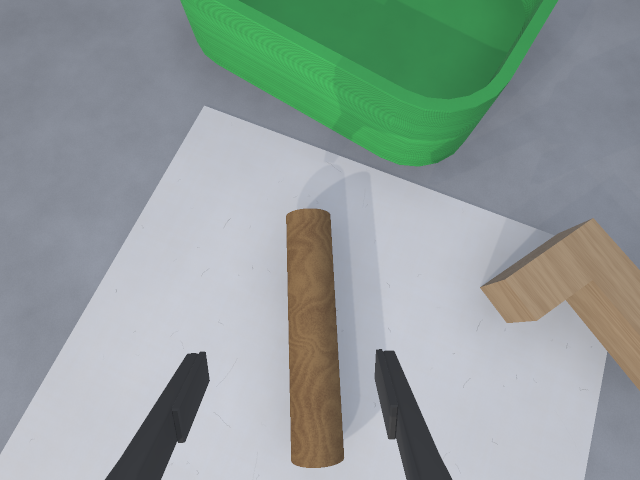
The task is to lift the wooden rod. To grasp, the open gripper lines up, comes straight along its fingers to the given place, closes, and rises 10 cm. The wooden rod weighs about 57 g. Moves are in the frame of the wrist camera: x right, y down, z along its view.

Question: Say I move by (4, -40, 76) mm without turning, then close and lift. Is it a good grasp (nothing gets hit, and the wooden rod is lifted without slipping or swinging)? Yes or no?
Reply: No

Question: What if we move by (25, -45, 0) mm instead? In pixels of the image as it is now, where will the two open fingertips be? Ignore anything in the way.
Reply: (275, 247) and (442, 245)

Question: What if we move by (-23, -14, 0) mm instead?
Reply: (148, 328) and (315, 326)
